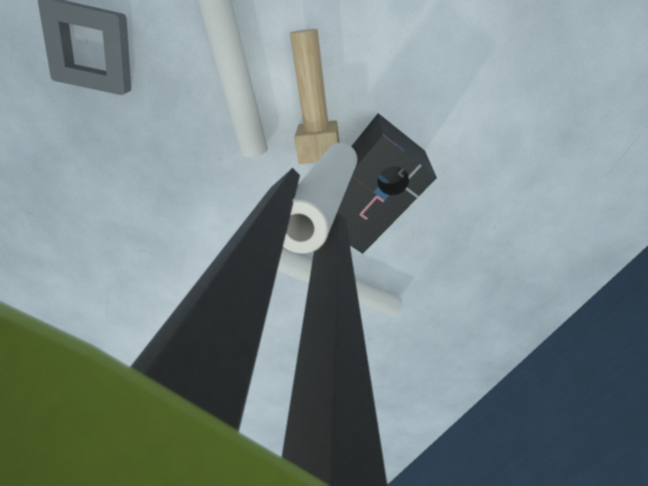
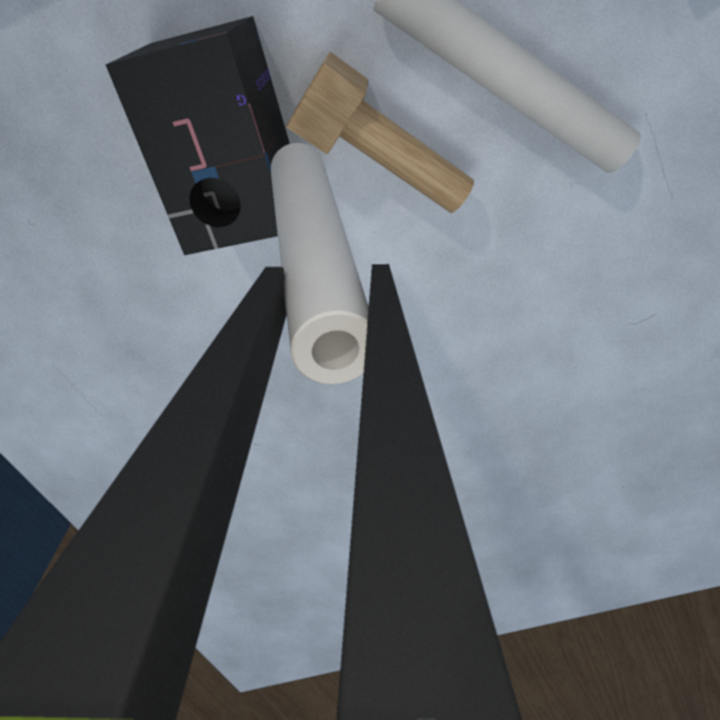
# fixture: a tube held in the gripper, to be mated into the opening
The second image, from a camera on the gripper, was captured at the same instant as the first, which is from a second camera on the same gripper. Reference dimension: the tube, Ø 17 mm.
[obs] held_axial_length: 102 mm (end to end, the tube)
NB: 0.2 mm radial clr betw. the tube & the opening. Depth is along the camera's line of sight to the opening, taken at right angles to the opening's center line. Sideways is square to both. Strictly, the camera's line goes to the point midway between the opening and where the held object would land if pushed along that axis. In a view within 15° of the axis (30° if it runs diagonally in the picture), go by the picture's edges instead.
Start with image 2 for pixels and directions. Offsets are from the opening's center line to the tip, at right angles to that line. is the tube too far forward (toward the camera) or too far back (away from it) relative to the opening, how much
too far forward, 26.5 mm

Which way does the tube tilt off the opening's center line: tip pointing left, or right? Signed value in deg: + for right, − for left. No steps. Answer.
-10

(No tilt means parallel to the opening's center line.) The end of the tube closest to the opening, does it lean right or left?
It leans left.
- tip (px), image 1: (340, 159)
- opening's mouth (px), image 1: (393, 181)
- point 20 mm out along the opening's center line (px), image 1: (396, 197)
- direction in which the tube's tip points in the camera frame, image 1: [0.15, -0.40, 0.91]
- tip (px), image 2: (297, 170)
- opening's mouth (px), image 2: (215, 203)
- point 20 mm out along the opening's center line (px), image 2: (200, 225)
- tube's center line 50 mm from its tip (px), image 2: (311, 236)
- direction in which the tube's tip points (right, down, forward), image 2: [-0.15, -0.57, 0.81]
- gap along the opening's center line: 4.8 mm
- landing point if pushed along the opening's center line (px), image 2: (299, 165)
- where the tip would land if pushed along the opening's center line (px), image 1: (341, 156)
